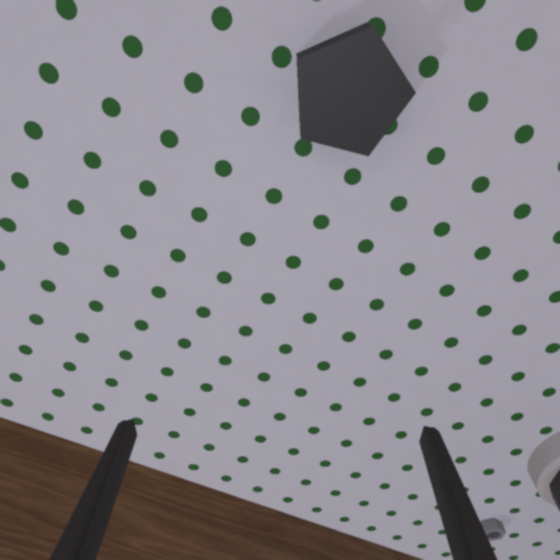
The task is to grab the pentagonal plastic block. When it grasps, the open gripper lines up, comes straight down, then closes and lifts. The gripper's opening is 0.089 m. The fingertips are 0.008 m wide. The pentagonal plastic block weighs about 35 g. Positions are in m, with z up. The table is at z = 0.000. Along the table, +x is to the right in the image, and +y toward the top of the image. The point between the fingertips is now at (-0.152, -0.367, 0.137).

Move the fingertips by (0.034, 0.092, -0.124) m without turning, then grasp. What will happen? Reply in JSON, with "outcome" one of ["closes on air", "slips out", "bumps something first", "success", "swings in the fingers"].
{"outcome": "success"}

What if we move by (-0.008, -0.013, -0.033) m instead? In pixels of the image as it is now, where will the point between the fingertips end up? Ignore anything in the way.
(258, 382)

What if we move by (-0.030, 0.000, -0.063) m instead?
(210, 308)

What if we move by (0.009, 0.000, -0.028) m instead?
(303, 366)

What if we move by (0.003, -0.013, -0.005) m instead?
(288, 442)
